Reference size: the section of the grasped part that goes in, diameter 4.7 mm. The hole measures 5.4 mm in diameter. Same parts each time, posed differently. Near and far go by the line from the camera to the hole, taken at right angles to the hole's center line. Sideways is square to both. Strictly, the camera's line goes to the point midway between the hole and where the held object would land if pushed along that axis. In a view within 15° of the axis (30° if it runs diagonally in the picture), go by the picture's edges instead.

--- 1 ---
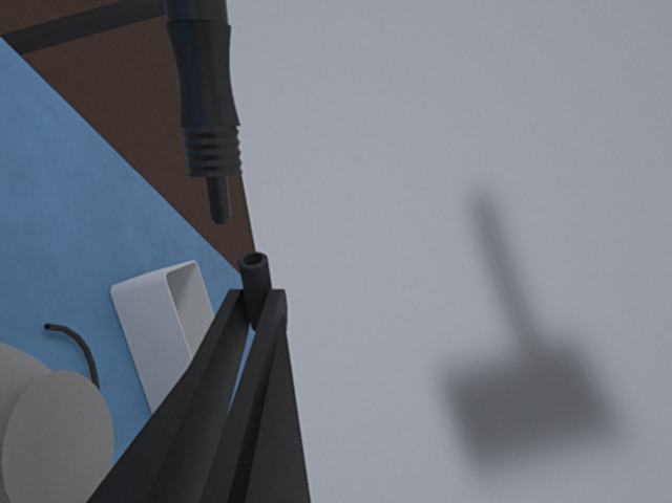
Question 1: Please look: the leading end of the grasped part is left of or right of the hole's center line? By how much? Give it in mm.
5.7 mm left

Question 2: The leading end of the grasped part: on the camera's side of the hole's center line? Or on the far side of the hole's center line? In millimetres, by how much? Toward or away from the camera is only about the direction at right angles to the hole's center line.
1.4 mm to the camera's side
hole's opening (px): [252, 259]

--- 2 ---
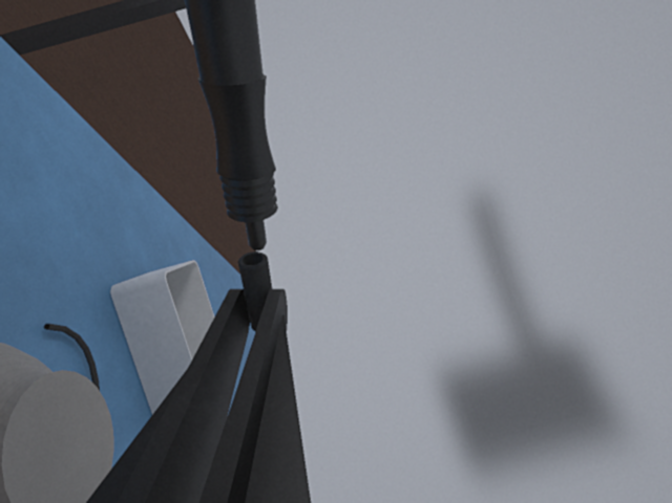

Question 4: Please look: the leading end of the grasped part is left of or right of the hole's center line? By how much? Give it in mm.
1.9 mm right

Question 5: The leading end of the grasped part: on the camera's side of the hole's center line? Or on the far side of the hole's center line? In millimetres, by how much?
0.6 mm to the far side
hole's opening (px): [252, 259]

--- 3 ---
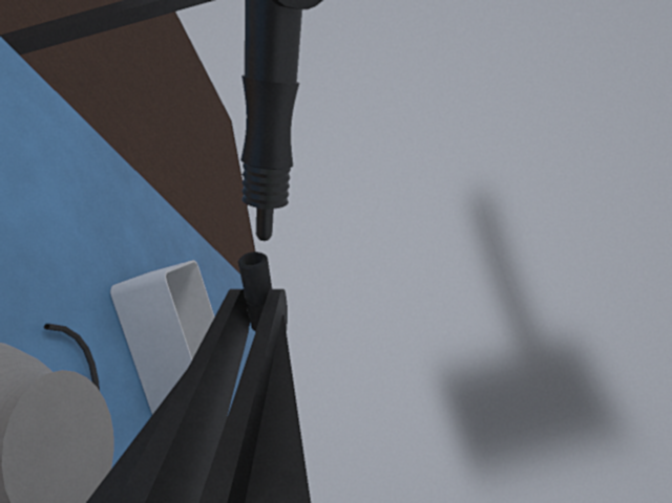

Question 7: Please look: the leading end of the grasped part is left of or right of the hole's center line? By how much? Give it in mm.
3.7 mm right

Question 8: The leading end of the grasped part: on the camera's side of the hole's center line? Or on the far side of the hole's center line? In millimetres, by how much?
8.4 mm to the far side
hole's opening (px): [252, 259]

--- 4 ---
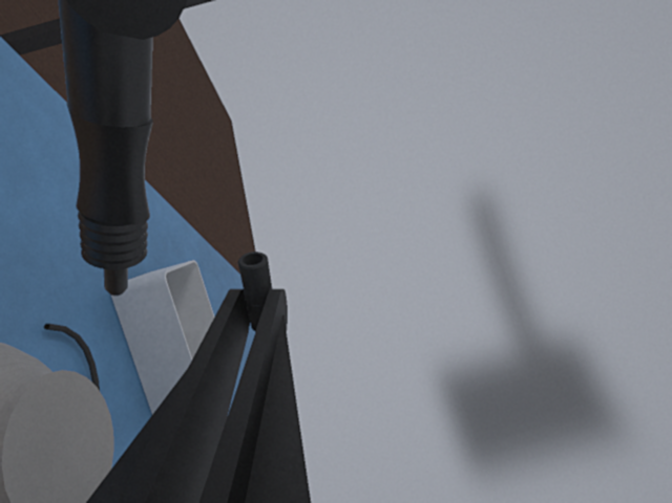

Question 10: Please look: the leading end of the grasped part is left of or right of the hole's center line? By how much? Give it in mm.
31.7 mm left

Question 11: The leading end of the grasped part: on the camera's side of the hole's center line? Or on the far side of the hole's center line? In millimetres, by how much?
1.5 mm to the camera's side
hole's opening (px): [252, 259]
